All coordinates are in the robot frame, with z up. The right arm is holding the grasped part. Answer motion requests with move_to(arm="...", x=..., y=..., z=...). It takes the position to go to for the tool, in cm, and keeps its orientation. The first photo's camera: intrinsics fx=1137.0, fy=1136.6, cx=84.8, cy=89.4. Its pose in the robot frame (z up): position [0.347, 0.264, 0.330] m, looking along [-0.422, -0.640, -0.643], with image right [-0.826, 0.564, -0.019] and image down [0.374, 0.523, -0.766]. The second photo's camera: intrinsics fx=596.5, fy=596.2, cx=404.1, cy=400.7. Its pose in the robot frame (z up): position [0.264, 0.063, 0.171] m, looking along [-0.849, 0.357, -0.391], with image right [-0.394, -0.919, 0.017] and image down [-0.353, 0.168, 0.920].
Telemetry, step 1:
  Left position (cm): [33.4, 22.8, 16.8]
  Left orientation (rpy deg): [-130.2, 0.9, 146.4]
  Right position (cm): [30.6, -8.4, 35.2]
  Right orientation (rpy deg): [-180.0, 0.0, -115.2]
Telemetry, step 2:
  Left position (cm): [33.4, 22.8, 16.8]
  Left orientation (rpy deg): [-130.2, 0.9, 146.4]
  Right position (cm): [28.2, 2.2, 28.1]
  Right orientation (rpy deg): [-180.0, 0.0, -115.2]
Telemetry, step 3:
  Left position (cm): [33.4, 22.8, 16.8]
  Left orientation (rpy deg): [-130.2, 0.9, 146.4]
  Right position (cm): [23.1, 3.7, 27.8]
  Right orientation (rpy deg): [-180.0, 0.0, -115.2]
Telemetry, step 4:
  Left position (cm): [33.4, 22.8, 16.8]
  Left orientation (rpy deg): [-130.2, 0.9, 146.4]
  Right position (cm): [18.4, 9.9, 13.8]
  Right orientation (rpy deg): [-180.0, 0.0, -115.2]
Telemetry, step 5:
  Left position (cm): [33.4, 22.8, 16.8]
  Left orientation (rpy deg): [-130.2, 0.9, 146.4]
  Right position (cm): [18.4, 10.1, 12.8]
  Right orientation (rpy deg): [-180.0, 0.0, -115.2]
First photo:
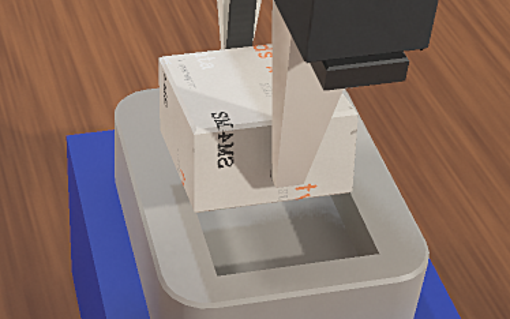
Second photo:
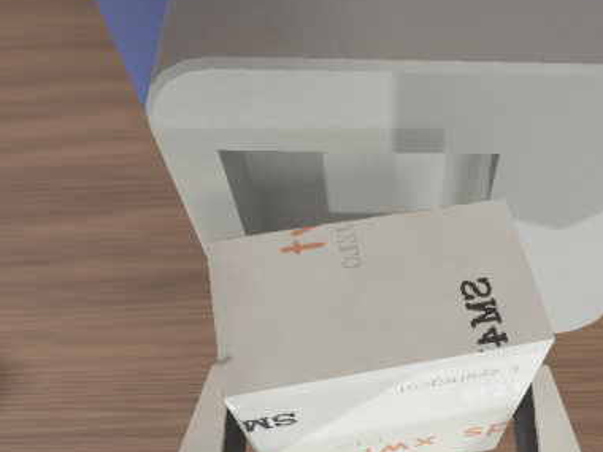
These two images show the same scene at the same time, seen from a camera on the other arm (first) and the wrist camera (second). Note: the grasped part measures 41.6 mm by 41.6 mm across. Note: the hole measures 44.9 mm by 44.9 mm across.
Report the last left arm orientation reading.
[-130.2, 0.9, 146.4]
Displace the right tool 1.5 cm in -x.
move_to(arm="right", x=16.9, y=10.1, z=12.8)
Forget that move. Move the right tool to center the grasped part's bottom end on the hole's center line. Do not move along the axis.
move_to(arm="right", x=17.7, y=10.5, z=12.8)
